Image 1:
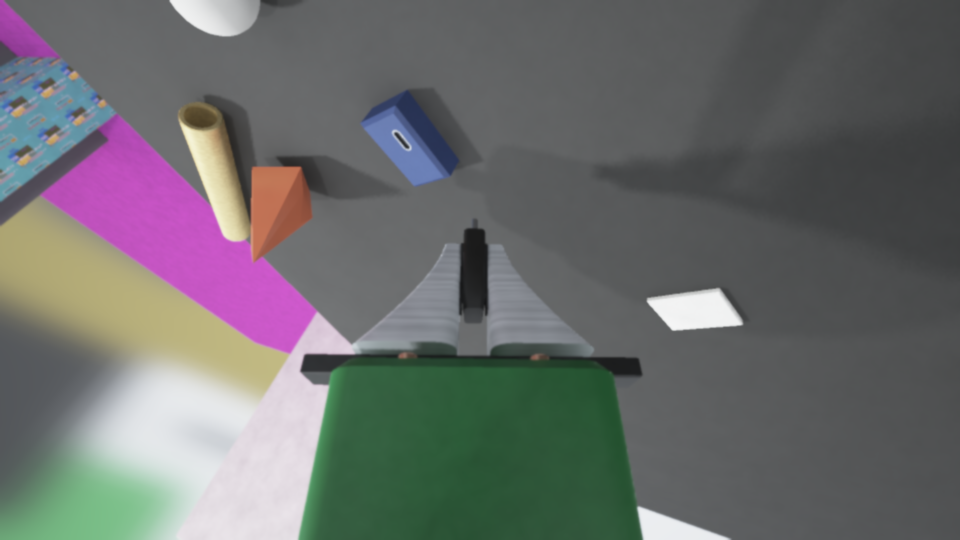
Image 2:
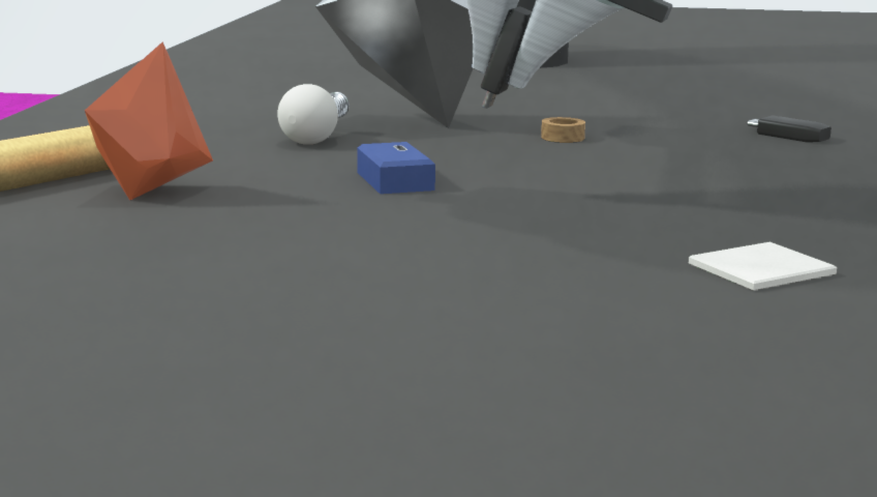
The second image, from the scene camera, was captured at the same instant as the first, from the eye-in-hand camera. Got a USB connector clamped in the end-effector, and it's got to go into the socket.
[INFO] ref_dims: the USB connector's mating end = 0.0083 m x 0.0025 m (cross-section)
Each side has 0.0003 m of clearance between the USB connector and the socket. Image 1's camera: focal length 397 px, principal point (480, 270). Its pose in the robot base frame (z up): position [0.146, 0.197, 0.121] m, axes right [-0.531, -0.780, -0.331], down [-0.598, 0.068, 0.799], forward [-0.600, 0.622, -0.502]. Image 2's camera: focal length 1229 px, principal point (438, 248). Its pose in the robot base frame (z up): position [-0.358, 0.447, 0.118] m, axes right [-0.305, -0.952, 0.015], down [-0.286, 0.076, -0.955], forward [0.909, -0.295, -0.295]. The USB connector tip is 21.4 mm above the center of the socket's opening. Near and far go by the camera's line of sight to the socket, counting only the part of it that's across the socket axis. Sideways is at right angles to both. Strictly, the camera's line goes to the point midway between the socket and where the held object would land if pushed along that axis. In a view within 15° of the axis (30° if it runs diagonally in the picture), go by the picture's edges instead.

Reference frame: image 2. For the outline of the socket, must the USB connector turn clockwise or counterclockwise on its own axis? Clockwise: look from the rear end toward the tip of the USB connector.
Counterclockwise
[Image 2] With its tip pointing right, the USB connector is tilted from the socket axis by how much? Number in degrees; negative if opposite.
-19
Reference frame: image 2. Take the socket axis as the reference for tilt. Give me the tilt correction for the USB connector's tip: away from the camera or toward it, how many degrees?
Toward the camera, 5°
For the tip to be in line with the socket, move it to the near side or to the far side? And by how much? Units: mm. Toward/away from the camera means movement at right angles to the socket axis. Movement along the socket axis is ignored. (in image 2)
22.0 mm to the far side
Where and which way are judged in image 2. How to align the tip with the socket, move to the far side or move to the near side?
Far side
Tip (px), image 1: (474, 225)
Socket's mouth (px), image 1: (401, 140)
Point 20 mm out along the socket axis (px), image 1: (378, 175)
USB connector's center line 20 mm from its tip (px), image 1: (473, 270)
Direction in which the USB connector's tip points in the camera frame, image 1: [0.00, -0.84, 0.54]
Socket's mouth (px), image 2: (400, 148)
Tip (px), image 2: (487, 106)
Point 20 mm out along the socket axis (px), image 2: (400, 97)
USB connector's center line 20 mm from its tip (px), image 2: (506, 56)
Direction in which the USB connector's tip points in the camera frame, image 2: [-0.33, 0.87, 0.36]
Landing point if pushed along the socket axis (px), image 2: (485, 162)
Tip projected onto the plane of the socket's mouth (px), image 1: (492, 185)
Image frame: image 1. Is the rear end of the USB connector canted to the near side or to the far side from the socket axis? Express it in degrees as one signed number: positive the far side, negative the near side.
-9
